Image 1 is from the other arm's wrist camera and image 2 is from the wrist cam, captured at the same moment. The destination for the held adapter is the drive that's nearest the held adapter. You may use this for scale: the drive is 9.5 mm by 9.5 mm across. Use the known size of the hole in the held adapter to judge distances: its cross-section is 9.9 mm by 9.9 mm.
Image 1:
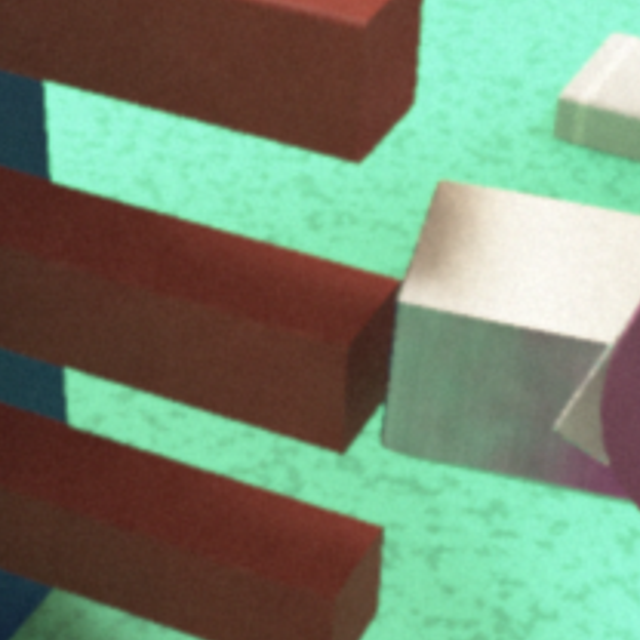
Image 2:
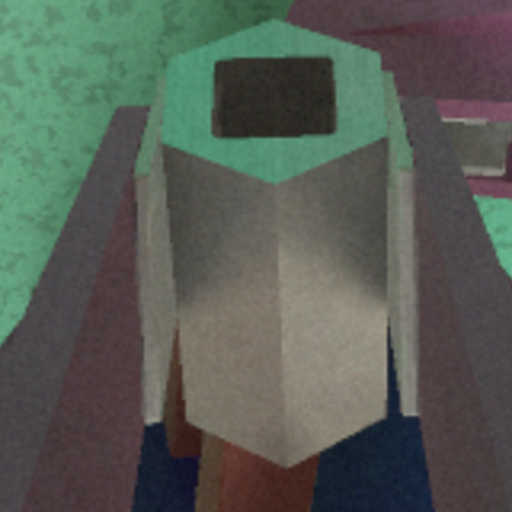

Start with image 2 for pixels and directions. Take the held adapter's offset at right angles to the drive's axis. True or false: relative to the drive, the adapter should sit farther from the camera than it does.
True

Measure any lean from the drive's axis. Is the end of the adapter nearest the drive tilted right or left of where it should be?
right

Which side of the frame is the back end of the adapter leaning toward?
Left

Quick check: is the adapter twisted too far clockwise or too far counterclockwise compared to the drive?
clockwise

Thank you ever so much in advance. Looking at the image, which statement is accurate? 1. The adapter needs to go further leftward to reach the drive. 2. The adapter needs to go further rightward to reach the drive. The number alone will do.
1

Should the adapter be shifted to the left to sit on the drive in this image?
Yes

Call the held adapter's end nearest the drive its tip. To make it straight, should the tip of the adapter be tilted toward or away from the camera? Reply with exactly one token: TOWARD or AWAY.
TOWARD
